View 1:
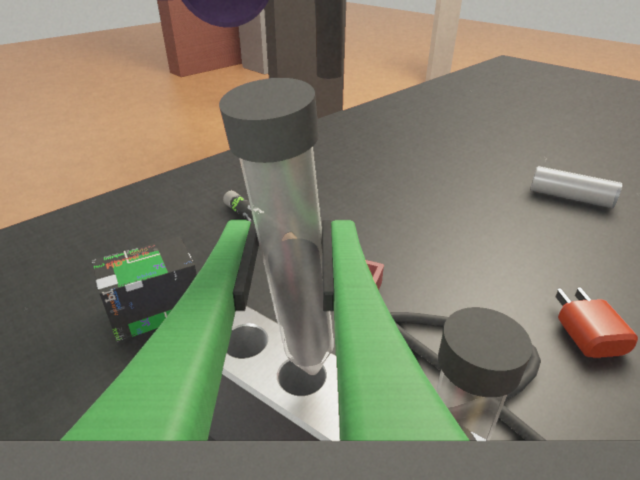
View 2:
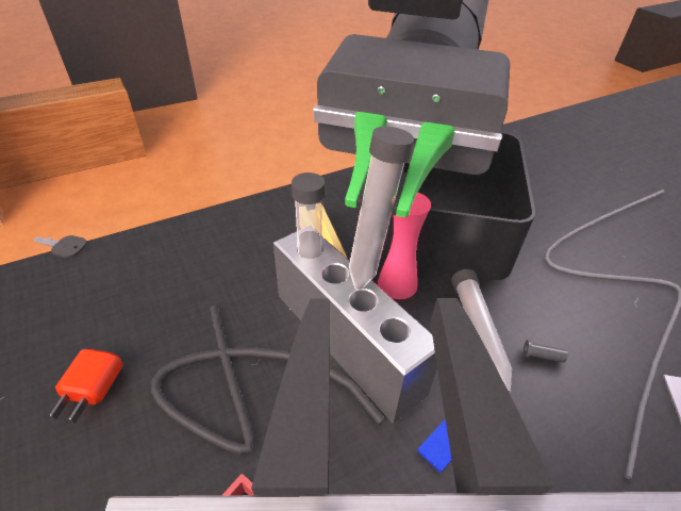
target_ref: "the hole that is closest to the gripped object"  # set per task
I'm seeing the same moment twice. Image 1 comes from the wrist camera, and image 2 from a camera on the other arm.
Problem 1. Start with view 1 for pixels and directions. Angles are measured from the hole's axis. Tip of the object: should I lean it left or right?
Left.
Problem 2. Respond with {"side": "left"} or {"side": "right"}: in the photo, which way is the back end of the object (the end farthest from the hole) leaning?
{"side": "left"}
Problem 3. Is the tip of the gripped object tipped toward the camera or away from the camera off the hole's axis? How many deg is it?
away, 6 degrees
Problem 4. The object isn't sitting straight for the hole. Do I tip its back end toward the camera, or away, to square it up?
Away
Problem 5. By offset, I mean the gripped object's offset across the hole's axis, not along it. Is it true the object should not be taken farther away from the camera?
No
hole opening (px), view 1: (301, 374)
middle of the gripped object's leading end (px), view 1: (312, 369)
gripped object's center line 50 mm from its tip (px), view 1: (296, 272)
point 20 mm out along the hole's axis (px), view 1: (300, 337)
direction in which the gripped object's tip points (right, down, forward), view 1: [0.09, 0.74, 0.66]
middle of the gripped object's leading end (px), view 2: (358, 288)
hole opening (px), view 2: (363, 299)
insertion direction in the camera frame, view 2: [-0.03, 0.72, 0.70]
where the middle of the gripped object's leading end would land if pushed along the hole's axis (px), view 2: (357, 295)
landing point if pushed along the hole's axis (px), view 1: (313, 381)
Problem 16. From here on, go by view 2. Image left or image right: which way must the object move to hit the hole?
Image right
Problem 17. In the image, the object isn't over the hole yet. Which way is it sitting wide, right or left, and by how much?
Left, 4 mm
